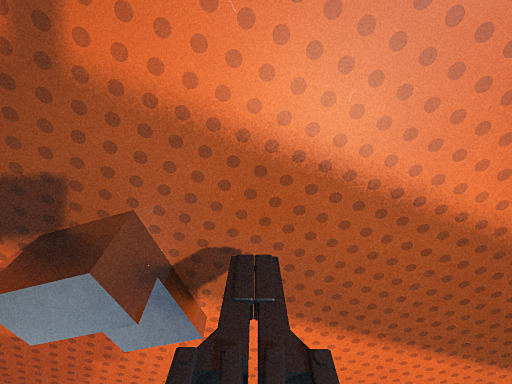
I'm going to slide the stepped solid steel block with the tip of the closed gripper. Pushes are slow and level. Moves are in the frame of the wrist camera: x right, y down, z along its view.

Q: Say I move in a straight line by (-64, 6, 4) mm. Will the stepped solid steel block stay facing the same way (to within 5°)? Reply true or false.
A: false

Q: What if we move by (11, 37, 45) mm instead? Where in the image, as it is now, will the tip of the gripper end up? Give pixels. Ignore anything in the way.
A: (271, 302)
